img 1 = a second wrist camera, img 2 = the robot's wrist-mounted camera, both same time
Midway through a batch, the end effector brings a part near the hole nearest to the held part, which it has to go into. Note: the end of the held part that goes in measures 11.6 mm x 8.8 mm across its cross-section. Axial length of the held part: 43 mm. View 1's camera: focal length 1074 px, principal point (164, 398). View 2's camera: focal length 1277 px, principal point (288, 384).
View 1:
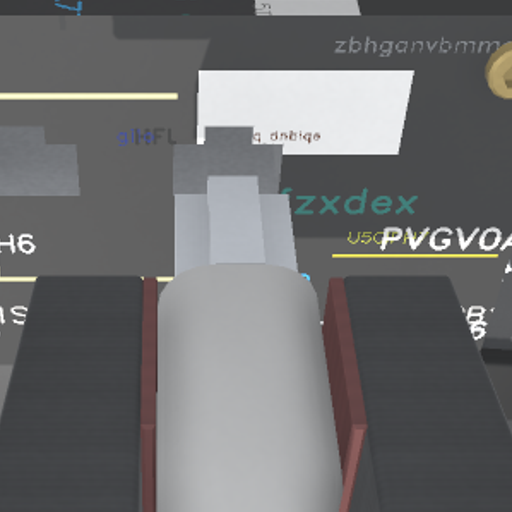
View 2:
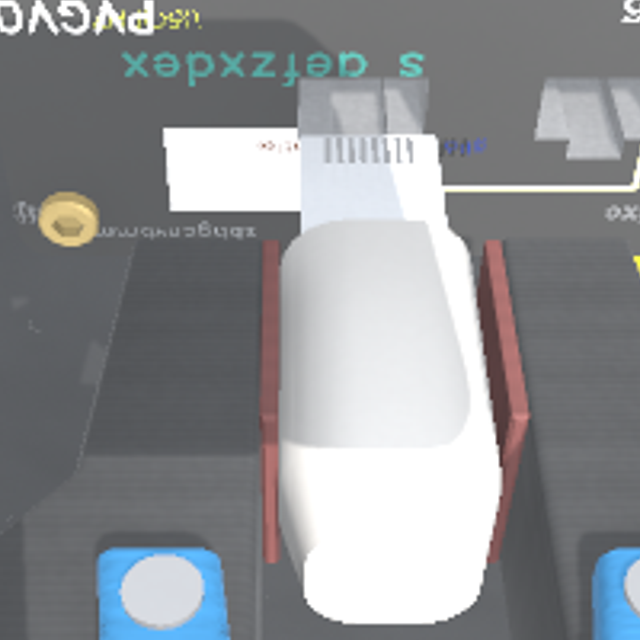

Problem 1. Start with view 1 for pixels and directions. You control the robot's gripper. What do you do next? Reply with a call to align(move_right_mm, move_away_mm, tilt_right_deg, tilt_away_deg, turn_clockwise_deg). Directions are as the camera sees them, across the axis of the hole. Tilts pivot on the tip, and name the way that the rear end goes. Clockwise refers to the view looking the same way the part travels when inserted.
align(0.0, 0.0, 0, 0, 0)
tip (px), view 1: (229, 218)
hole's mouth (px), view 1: (226, 170)
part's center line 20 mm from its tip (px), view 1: (238, 354)
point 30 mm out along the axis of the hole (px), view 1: (239, 368)
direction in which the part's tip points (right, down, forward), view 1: [0.00, -0.74, 0.67]
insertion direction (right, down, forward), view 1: [0.00, -0.74, 0.67]
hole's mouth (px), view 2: (362, 108)
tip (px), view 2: (366, 165)
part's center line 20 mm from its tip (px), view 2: (376, 327)
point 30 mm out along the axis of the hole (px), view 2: (377, 343)
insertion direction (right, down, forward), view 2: [0.00, -0.74, 0.67]
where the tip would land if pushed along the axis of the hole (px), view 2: (362, 108)
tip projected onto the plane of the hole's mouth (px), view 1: (226, 170)
